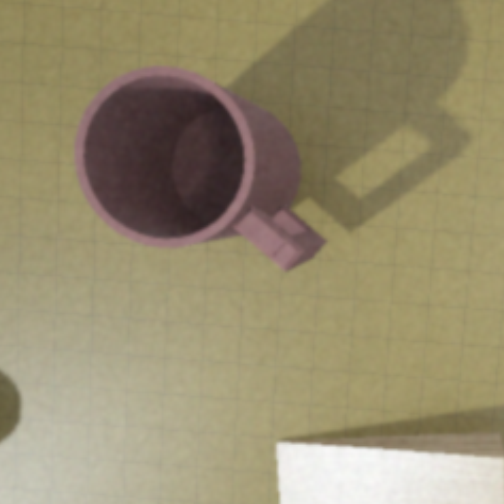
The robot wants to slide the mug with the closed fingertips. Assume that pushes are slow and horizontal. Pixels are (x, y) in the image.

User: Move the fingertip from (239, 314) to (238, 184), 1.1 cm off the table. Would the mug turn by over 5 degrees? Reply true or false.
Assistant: false
